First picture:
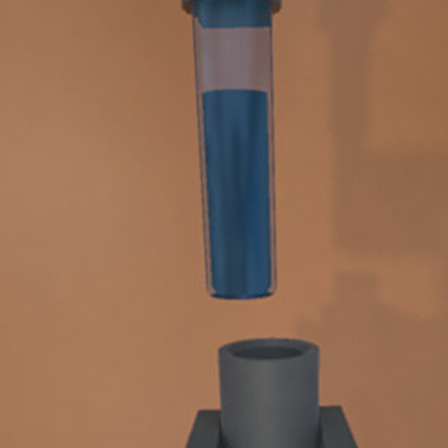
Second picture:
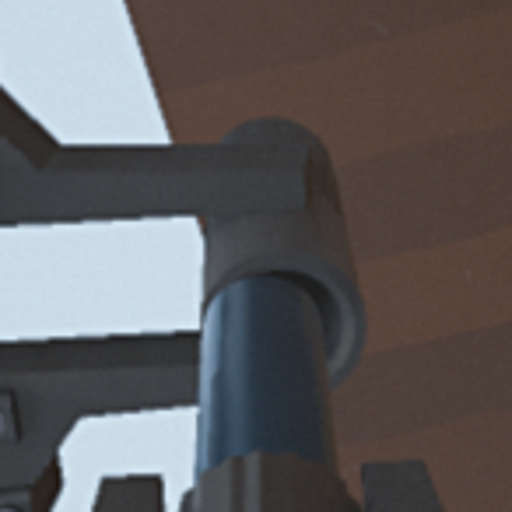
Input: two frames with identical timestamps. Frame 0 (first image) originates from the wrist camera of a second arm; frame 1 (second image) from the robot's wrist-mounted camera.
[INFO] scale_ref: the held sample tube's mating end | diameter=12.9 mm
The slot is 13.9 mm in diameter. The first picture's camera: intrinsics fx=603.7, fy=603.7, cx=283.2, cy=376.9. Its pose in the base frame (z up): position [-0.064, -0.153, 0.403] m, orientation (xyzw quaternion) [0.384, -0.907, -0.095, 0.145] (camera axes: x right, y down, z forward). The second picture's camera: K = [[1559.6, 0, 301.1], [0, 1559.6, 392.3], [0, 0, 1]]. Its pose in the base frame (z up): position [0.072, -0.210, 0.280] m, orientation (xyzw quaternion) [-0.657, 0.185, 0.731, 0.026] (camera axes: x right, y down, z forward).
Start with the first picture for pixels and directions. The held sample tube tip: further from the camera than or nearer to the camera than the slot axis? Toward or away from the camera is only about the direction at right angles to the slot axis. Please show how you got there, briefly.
The first picture: tip at (242, 294), slot at (268, 348)
The second picture: tip at (262, 329), slot at (283, 329)
Let g be the gap along the axis, d the offset away from the first picture's camera, and s the offset to the right in the first picture
s ≈ -4.7 mm
In the first picture it looks 10.0 mm out along the axis: 0.97 g + 0.24 d = 10.0
In the second picture it looks -2.2 mm across the axis (right is positive): 1.0 d + 0.03 s = -2.2
Solving: g = 10.8 mm, d = -2.1 mm
Final answer: nearer
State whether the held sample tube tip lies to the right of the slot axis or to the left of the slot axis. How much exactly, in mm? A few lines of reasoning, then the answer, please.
Tip at (242, 294), slot at (268, 348)
Gap along the axis ≈ 10.8 mm
Pushed straight in, it lands at (244, 352)
Its miss has a component of 24.6 px to the left
Scale that way ≈ 5.27 px/mm
Offset = 24.6 / 5.27 = 4.7 mm
Final answer: 4.7 mm left
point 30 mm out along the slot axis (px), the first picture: (264, 184)
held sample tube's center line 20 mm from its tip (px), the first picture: (237, 179)
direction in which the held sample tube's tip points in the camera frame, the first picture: [0.02, 0.96, 0.29]
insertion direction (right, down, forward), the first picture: [0.02, 0.96, 0.28]
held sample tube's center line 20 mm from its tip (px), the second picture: (264, 405)
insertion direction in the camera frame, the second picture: [-0.04, -0.41, 0.91]
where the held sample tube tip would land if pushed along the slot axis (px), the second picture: (261, 294)
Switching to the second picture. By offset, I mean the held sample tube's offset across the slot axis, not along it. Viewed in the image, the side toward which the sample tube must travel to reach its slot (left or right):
Right
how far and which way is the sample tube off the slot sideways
2.3 mm left
